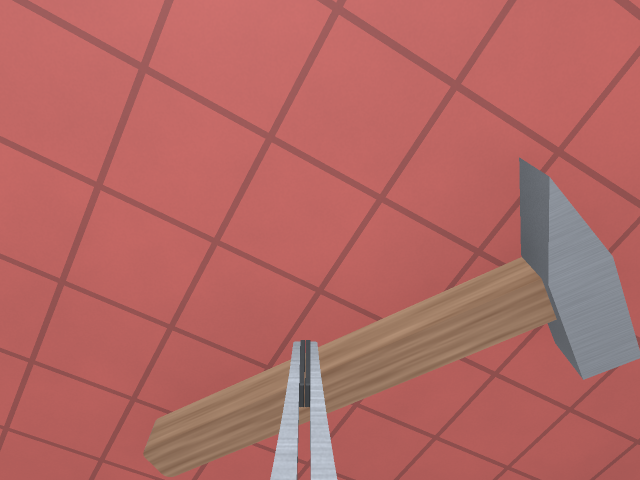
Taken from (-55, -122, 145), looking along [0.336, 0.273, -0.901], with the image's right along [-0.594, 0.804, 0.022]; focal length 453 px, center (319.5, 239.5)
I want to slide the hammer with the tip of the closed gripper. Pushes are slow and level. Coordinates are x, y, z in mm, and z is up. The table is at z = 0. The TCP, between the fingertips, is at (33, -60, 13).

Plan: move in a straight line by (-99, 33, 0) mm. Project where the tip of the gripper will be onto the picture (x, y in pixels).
(579, 192)

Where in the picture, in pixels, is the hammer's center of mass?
(541, 296)

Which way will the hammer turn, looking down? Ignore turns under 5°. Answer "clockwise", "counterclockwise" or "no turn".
clockwise
